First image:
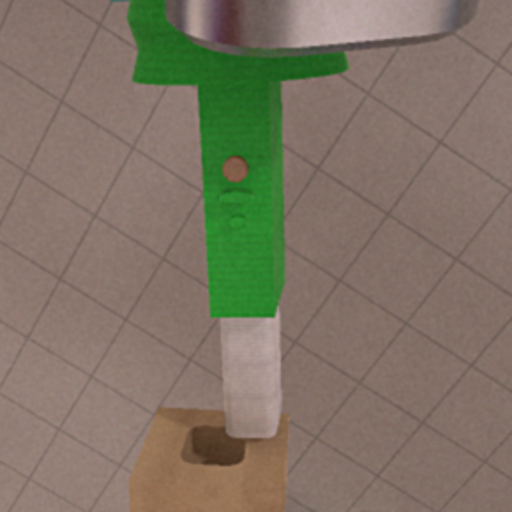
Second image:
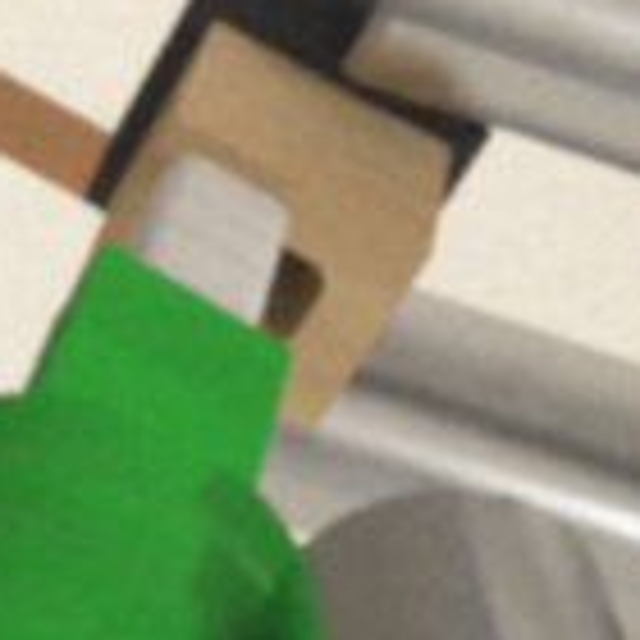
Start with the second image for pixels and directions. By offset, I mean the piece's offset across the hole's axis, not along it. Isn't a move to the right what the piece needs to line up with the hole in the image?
Yes
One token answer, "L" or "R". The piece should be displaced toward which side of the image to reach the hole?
R
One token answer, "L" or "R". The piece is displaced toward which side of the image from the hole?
L
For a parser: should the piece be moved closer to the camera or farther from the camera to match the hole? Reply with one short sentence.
It should be moved farther from the camera.
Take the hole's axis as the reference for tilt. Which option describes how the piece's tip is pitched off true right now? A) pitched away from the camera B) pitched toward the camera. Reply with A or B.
B
